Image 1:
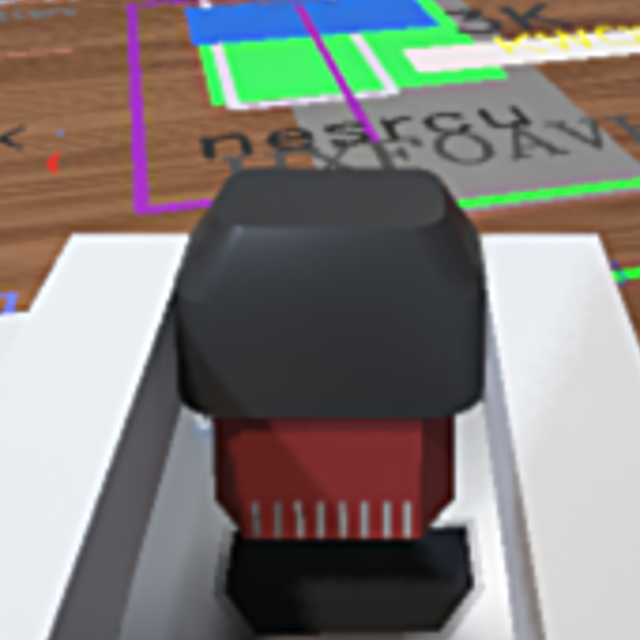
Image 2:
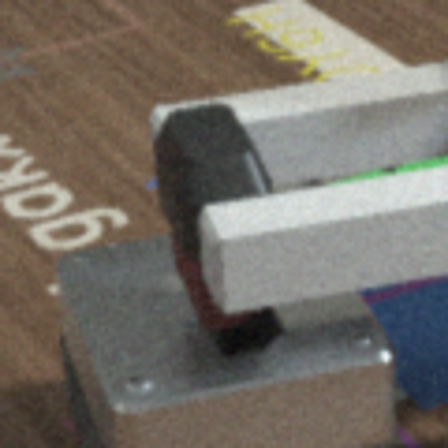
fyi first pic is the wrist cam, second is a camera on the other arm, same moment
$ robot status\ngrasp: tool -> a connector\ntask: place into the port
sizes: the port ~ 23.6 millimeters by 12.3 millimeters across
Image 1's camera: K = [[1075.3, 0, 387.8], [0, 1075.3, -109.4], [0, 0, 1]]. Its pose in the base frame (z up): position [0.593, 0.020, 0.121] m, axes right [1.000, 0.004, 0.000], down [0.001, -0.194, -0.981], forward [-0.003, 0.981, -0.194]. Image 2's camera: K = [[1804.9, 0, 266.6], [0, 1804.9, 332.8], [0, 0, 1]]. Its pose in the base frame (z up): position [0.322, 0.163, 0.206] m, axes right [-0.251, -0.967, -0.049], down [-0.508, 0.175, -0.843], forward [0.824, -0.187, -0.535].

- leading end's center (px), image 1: [335, 493]
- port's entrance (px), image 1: [349, 578]
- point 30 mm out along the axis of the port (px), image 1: [347, 291]
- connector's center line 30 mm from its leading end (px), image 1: [332, 207]
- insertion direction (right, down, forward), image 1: [0.00, 0.98, 0.19]
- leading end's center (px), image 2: [220, 291]
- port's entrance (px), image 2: [239, 315]
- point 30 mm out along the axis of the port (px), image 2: [229, 164]
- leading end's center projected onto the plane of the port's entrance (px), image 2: [223, 323]
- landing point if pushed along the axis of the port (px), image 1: [335, 550]
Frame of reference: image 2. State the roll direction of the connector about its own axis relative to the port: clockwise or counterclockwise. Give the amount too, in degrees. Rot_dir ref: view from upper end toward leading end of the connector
clockwise, 1°
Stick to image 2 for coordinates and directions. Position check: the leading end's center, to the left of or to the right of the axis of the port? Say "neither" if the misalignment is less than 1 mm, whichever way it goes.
left
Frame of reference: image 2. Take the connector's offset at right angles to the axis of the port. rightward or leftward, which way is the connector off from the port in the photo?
leftward
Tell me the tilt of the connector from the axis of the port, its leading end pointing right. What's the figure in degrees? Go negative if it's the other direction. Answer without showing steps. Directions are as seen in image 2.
0
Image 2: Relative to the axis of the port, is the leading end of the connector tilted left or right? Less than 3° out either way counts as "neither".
neither
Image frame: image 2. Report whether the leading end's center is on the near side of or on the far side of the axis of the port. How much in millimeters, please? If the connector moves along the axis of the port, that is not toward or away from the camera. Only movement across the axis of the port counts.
near side, 2.1 mm
